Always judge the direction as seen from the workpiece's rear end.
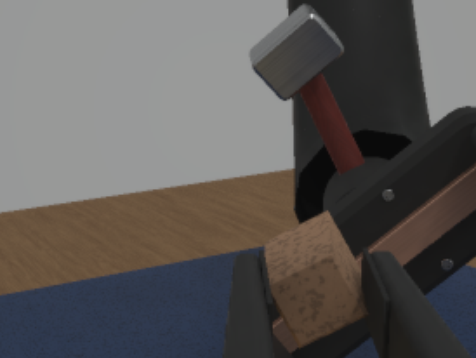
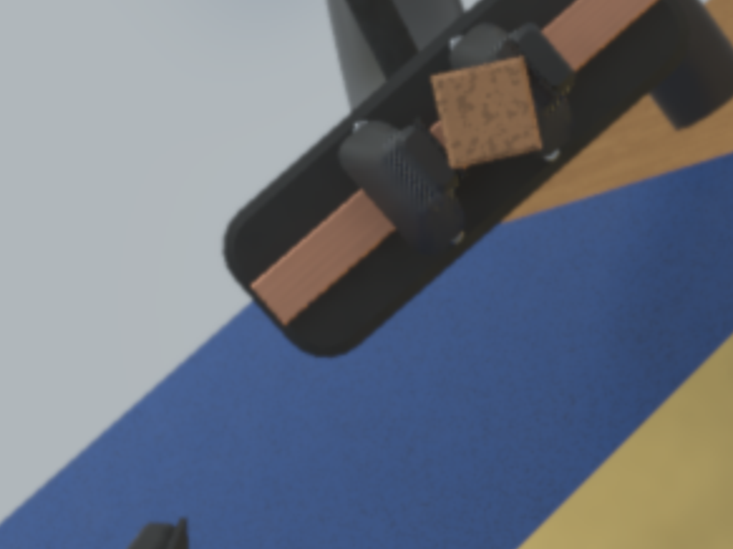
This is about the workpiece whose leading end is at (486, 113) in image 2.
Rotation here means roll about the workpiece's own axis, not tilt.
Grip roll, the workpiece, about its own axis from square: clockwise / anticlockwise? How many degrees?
28.6 deg anticlockwise
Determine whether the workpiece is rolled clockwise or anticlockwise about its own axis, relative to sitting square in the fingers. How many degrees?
28.6 deg anticlockwise
